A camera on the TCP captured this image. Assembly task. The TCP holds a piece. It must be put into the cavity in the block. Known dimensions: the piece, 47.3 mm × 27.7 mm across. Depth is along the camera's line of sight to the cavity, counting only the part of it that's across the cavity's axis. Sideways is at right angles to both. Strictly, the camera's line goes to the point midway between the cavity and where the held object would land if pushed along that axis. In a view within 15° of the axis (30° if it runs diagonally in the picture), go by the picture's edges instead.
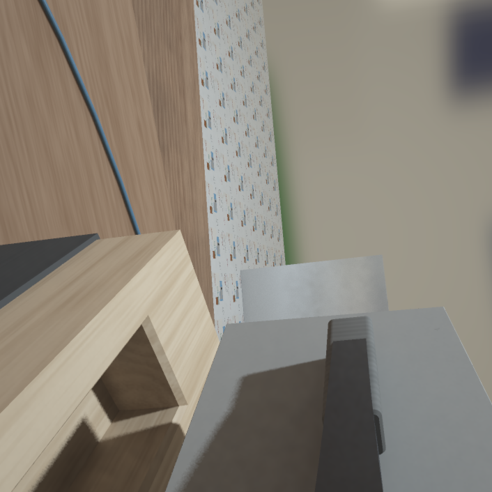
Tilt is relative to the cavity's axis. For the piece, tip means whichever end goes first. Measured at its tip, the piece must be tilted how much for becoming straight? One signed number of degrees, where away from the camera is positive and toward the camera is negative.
+5°
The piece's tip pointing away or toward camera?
toward
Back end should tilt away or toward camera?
toward
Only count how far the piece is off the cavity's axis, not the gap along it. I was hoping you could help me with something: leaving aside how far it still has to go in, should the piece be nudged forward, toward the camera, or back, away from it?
forward
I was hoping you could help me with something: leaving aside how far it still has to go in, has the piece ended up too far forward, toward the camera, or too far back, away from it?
back
